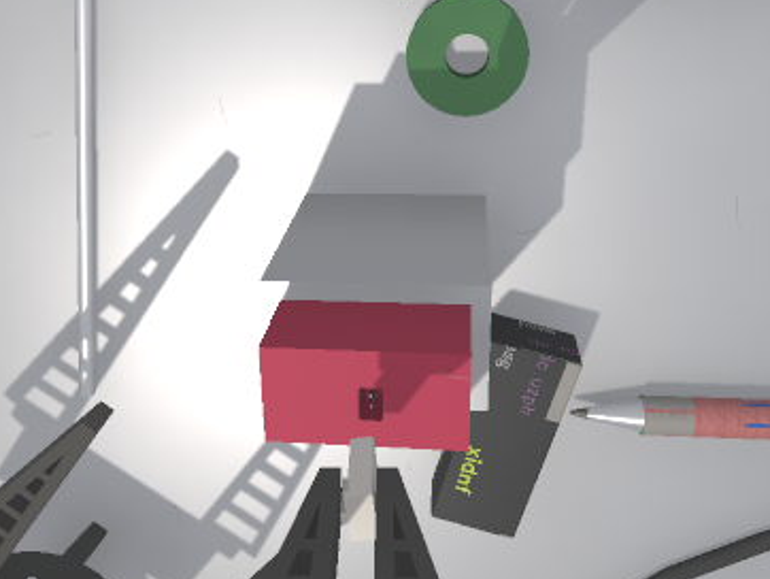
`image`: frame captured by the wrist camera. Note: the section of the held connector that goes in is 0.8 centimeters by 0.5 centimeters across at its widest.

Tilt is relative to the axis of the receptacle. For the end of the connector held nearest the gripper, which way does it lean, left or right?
right
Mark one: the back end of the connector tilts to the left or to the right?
right
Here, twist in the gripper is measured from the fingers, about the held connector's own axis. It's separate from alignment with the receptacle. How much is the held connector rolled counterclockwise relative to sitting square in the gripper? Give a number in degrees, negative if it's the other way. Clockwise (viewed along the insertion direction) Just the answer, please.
6
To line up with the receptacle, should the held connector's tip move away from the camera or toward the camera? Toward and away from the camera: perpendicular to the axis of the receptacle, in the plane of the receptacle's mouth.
toward
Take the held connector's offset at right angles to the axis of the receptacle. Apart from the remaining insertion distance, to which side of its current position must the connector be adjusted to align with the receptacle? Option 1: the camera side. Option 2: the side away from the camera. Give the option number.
1
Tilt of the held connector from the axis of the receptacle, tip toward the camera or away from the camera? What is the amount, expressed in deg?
away, 7°
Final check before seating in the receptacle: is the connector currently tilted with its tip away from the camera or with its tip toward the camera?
It is tilted with its tip 7° away from the camera.
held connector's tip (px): (364, 453)
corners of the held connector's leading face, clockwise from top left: (350, 437), (373, 435), (378, 468), (355, 471)
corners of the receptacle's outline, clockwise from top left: (357, 387), (382, 388), (382, 421), (358, 420)
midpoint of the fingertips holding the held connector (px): (359, 487)
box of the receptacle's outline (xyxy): [357, 387, 382, 421]
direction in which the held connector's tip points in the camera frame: [0.06, -0.28, 0.96]
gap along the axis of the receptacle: 12.6 mm
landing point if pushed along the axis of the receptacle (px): (369, 421)
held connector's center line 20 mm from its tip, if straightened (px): (353, 513)
